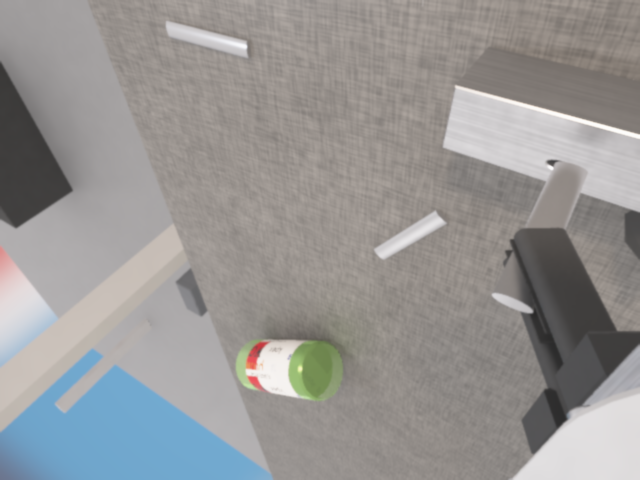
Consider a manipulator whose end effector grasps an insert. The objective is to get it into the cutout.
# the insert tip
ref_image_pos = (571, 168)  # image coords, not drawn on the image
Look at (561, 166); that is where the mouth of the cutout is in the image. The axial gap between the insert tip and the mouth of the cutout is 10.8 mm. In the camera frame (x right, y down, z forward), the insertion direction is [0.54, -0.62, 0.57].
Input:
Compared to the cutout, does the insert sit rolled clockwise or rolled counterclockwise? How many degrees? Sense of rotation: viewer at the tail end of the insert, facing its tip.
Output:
0°

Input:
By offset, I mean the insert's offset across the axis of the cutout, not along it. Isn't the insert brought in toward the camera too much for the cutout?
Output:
Yes

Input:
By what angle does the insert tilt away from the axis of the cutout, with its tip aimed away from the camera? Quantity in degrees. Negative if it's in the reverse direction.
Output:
0

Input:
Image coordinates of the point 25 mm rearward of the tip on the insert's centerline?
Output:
(549, 218)

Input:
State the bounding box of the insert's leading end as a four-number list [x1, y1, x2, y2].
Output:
[555, 161, 588, 175]

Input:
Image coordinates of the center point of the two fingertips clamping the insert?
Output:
(531, 244)

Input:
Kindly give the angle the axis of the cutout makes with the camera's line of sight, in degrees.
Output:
34°

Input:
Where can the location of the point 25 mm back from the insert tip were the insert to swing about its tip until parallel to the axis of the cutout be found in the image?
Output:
(549, 218)

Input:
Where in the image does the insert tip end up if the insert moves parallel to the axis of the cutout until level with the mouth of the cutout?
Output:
(579, 149)
